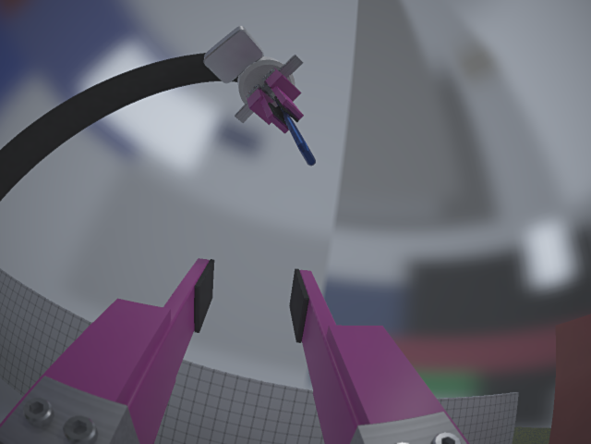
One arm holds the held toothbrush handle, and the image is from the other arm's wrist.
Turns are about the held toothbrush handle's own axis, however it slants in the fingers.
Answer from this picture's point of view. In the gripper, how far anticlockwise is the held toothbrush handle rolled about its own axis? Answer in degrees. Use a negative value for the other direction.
-16

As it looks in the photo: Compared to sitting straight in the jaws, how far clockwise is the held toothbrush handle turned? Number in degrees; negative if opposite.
16
